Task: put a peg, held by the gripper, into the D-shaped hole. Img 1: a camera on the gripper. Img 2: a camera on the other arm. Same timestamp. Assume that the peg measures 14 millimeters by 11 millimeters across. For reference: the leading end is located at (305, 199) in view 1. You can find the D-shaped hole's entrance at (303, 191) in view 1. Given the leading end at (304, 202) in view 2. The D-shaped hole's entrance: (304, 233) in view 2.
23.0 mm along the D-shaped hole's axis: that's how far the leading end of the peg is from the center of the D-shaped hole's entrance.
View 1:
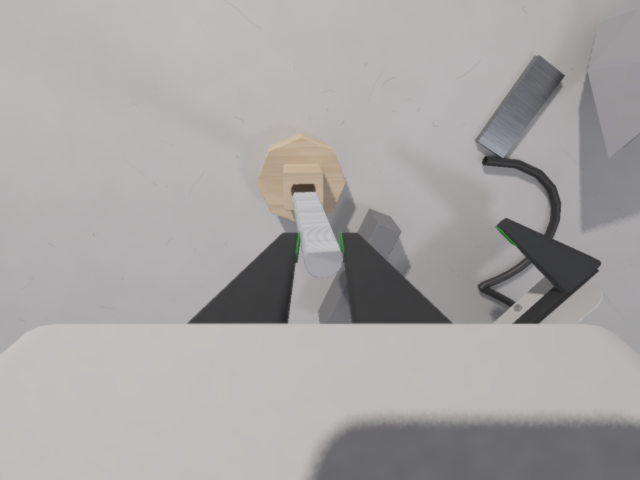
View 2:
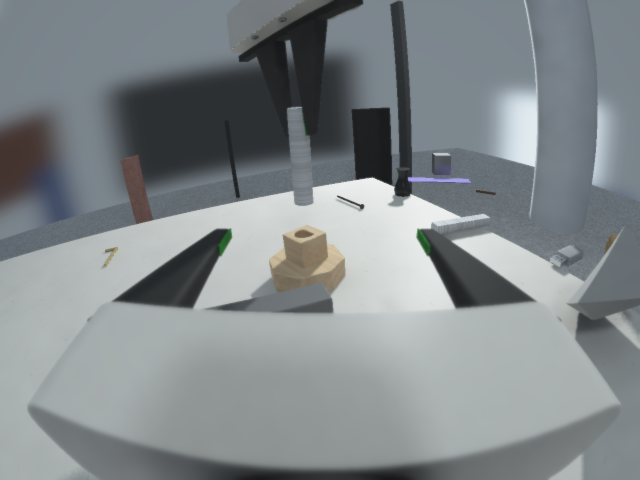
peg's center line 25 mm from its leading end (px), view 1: (310, 216)
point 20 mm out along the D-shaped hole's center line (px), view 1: (304, 202)
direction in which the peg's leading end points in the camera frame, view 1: [-0.14, -0.44, 0.89]
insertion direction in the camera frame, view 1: [-0.08, -0.44, 0.90]
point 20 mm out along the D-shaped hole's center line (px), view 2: (301, 207)
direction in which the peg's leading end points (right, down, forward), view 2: [0.04, 0.89, 0.45]
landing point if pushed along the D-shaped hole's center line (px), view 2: (307, 232)
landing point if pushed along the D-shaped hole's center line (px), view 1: (303, 186)
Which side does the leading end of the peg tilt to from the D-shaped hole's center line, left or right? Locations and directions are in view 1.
left
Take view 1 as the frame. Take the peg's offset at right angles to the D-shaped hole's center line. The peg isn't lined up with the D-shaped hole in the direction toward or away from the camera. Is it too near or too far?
Too near
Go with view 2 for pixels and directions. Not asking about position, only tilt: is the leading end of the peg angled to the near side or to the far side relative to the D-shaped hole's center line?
far side
